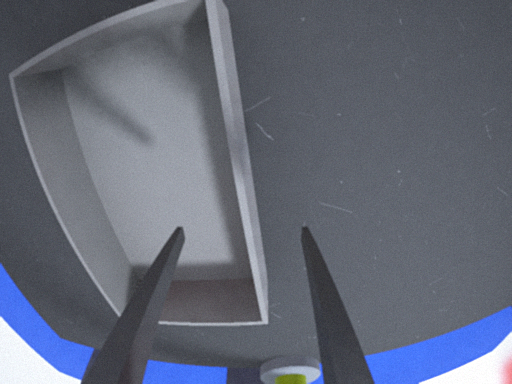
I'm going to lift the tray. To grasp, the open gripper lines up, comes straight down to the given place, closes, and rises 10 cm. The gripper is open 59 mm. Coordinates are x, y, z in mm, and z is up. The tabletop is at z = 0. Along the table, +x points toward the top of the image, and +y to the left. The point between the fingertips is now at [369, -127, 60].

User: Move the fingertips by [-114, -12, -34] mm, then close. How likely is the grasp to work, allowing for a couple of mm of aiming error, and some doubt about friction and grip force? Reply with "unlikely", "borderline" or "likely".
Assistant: unlikely

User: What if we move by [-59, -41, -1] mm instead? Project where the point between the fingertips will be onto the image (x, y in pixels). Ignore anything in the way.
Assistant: [308, 303]

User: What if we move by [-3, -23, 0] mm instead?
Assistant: [288, 238]

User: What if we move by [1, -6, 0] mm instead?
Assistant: [253, 231]

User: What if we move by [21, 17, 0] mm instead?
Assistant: [203, 195]
